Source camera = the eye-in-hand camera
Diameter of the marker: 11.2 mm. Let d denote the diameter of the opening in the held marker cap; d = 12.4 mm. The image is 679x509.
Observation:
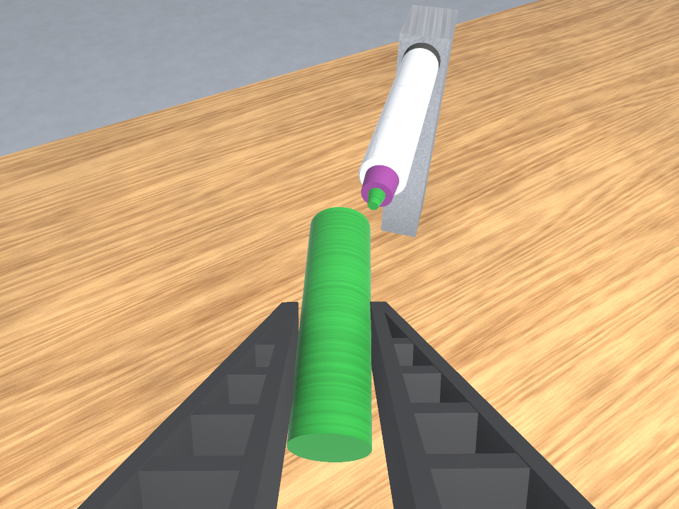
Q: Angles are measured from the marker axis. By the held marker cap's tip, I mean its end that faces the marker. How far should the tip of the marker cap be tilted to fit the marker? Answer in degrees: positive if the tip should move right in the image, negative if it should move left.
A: +13°
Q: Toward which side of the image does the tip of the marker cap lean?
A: Left
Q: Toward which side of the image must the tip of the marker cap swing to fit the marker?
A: Right
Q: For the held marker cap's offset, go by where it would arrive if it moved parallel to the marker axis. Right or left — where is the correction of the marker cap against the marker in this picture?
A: Right
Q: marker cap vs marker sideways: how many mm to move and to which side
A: 6.6 mm, right
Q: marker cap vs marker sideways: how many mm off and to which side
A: 6.6 mm, left
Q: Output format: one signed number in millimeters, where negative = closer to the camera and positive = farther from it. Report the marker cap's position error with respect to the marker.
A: -7.0
